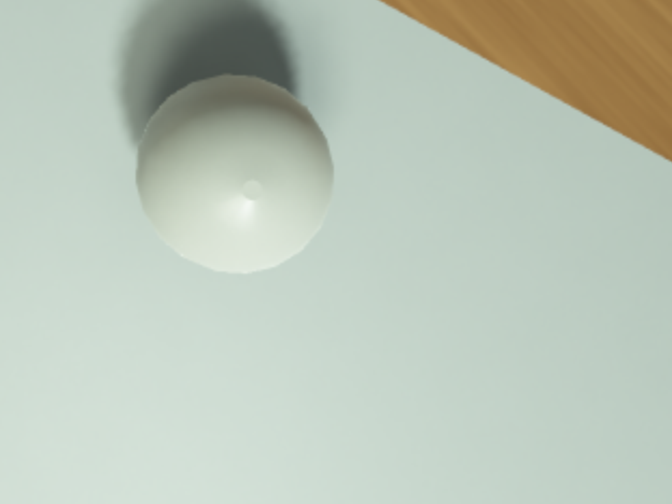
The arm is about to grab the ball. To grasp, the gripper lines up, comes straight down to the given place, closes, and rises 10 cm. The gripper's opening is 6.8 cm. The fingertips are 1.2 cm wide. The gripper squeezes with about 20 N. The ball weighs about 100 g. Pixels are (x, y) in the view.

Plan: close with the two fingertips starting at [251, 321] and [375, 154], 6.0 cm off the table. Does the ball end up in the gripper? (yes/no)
no
